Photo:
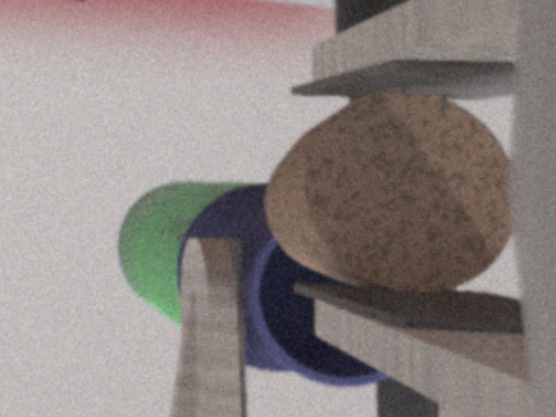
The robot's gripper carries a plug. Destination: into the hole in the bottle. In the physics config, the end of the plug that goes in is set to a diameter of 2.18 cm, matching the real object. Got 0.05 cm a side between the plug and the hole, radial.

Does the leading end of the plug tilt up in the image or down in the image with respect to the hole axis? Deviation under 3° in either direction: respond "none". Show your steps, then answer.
Leading end at [333, 207]
20 mm back along its center line: [385, 195]
If it were straight, that would be at [386, 211]
The difference has a component of 15.9 px up in the image
At about 8.3 px/mm, that's 15.9 / 8.3 = 1.9 mm
Its back end leans asin(1.9 / 20) = 5° that way, so its leading end points down in the image
Answer: Down

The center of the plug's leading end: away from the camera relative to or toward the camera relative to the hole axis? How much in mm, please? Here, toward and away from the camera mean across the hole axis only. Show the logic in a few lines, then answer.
Leading end at [333, 207], hole at [340, 297]
Gap along the axis ≈ 11.4 mm
Pushed straight in, it lands at [308, 205]
Its miss has a component of 45.8 px toward the camera
Scale that way ≈ 7.22 px/mm
Offset = 45.8 / 7.22 = 6.3 mm
Answer: Toward, 6.3 mm

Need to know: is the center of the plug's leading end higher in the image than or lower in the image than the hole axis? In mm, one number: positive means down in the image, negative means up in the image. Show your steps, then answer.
Leading end at [333, 207], hole at [340, 297]
Gap along the axis ≈ 11.4 mm
Pushed straight in, it lands at [308, 205]
Its miss has a component of 84.1 px up in the image
Scale that way ≈ 6.88 px/mm
Offset = 84.1 / 6.88 = 12.2 mm
Answer: -12.2

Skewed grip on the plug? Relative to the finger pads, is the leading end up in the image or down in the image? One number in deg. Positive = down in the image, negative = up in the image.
6
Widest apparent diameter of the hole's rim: 167 px
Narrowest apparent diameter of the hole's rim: 155 px
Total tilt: 6°
